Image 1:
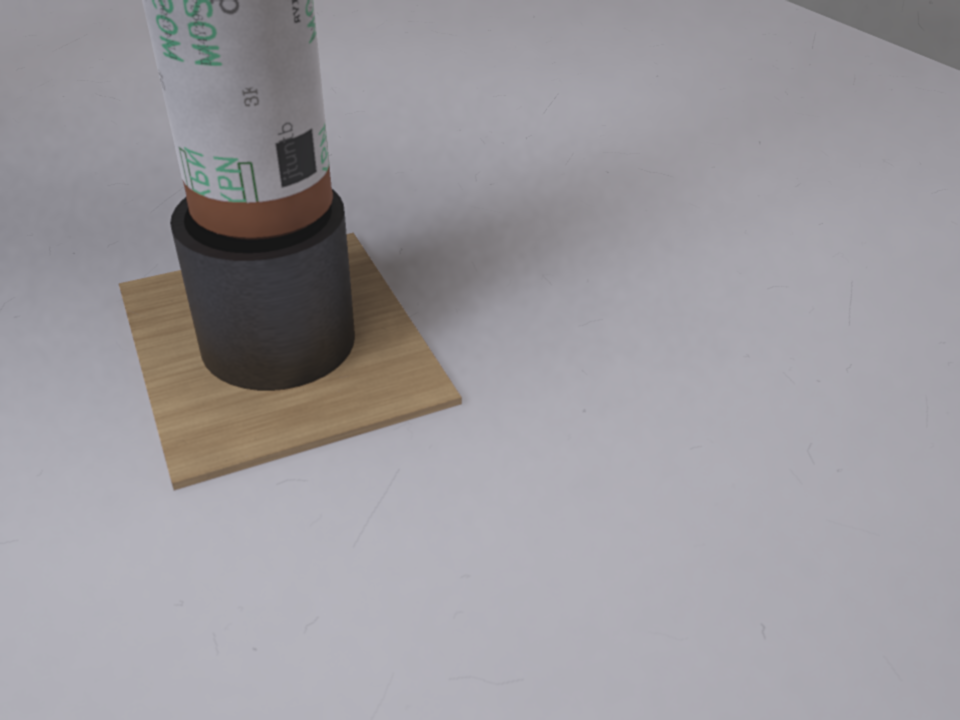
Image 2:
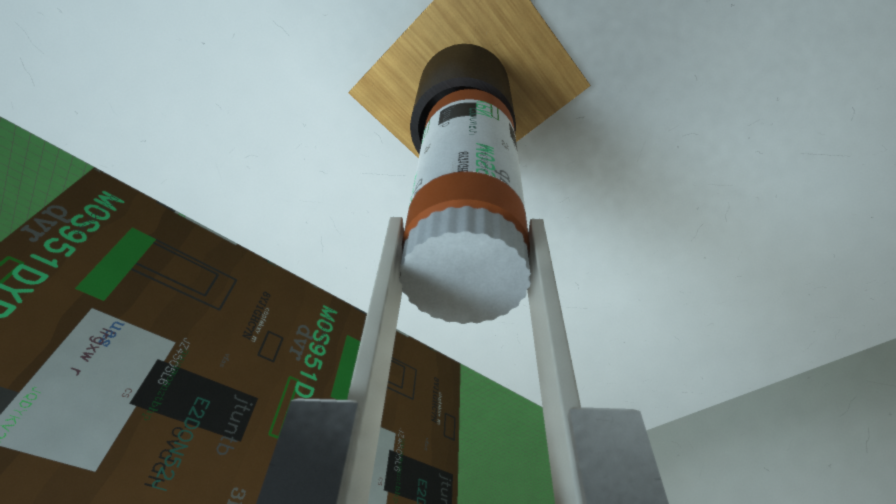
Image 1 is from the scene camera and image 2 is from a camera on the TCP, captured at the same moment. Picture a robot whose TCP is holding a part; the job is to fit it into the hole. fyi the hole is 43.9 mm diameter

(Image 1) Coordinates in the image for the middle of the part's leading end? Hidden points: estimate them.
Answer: x=262, y=204
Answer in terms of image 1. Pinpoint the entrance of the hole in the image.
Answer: x=258, y=213
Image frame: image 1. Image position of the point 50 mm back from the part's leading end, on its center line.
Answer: x=236, y=41
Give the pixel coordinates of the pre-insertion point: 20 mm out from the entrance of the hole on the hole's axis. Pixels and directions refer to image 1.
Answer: x=249, y=152
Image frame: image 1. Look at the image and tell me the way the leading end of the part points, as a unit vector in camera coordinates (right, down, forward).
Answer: [-0.02, 0.75, 0.66]
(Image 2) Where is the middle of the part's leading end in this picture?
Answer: x=469, y=131
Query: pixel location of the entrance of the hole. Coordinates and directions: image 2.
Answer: x=462, y=130
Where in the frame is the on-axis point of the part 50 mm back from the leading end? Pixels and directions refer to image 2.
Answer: x=467, y=188
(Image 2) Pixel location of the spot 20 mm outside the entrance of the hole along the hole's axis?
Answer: x=462, y=151
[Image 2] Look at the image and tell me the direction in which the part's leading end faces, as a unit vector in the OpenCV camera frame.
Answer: [0.05, -0.67, 0.74]
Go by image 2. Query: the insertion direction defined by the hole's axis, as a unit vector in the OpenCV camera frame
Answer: [0.04, -0.67, 0.74]
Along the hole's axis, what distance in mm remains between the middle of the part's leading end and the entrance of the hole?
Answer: 1.2 mm
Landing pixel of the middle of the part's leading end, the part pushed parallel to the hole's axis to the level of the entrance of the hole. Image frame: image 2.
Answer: x=469, y=130
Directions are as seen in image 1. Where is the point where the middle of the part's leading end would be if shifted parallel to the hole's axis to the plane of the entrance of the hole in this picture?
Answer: x=263, y=207
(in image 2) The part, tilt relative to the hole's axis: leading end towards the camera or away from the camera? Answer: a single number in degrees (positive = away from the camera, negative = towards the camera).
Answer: 0.0
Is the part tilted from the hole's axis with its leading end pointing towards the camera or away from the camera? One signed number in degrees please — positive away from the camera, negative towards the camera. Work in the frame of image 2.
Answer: 0.0
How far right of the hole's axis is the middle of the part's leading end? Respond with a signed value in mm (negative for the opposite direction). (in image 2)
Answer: 3.3
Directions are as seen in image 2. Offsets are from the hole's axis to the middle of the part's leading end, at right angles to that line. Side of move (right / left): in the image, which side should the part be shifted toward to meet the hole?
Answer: Left
